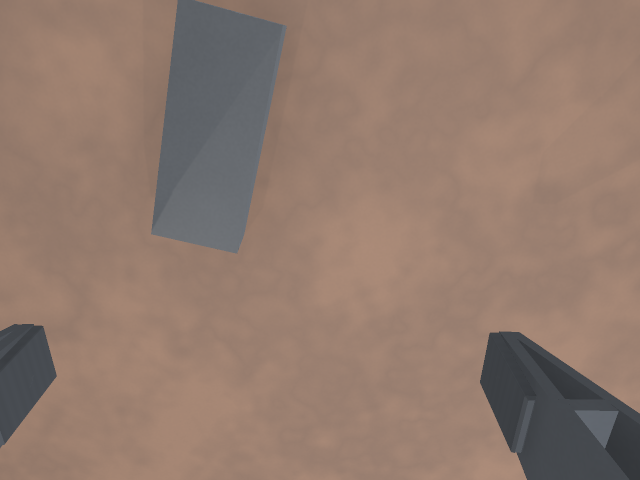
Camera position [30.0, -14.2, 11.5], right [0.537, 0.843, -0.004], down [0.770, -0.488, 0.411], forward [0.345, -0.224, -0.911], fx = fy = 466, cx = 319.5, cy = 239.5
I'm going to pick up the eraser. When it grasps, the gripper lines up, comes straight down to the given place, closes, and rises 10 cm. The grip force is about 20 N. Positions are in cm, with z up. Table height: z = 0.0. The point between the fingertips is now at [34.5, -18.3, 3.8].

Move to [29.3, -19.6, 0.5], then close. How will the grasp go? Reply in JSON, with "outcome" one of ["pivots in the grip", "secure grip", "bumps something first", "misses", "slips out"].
{"outcome": "secure grip"}
